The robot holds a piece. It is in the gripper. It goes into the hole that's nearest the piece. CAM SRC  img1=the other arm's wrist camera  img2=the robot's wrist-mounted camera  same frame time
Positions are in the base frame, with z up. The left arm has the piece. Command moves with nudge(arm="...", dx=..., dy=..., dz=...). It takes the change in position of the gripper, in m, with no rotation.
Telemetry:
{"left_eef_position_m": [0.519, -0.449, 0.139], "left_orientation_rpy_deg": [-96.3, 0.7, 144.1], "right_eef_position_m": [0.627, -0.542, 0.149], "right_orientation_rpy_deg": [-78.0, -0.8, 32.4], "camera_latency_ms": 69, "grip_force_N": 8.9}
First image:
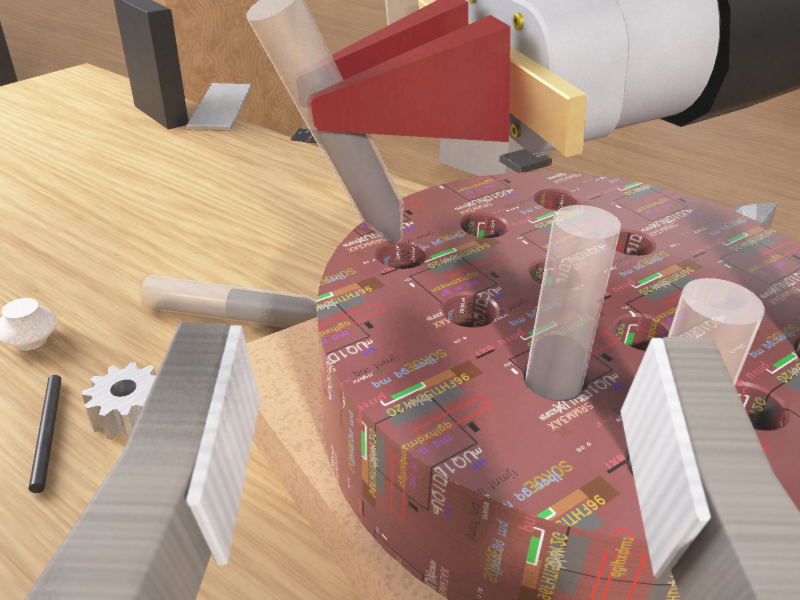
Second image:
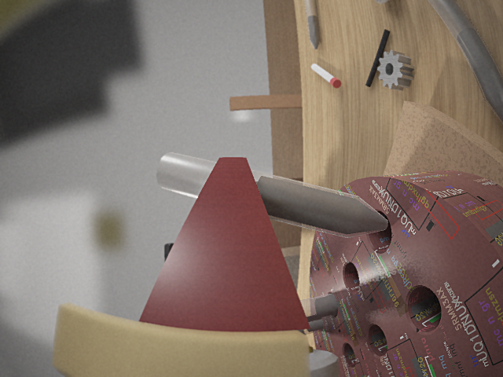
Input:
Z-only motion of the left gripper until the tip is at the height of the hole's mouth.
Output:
nudge(arm="left", dx=0.000, dy=0.000, dz=-0.001)
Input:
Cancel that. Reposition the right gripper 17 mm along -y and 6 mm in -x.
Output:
nudge(arm="right", dx=-0.006, dy=-0.017, dz=0.000)
